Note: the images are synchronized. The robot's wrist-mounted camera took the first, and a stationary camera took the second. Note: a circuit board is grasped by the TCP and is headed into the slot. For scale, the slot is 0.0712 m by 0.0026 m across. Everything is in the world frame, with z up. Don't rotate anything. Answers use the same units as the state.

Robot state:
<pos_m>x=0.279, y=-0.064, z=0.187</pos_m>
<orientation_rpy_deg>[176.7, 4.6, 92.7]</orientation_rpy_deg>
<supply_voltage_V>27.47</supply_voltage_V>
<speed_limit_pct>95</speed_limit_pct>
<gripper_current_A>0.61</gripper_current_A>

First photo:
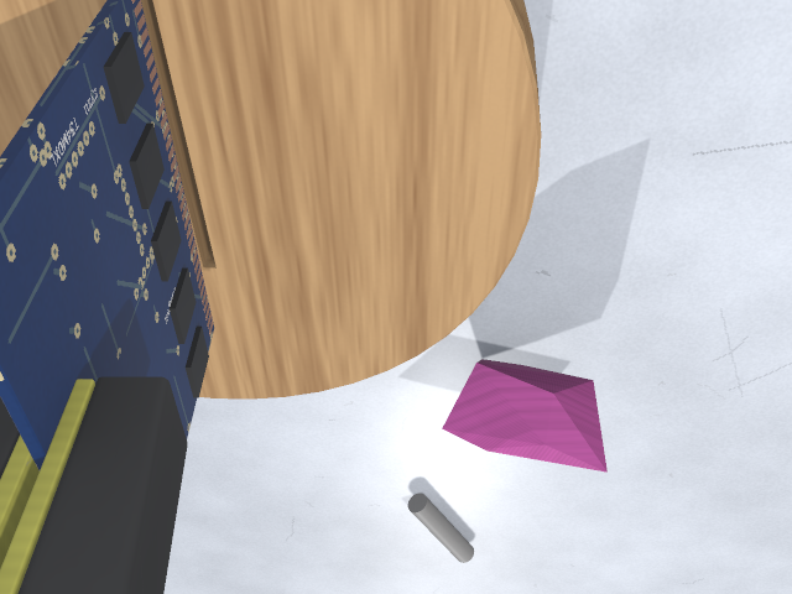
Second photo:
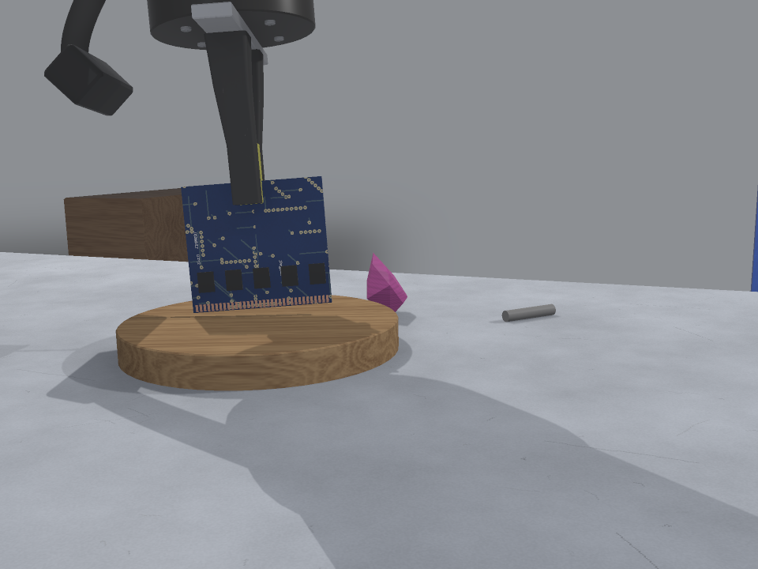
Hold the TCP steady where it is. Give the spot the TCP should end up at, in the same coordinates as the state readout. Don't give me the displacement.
x=0.279, y=-0.064, z=0.187

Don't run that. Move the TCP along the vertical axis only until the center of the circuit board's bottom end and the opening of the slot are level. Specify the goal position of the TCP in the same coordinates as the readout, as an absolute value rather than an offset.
x=0.279, y=-0.064, z=0.183
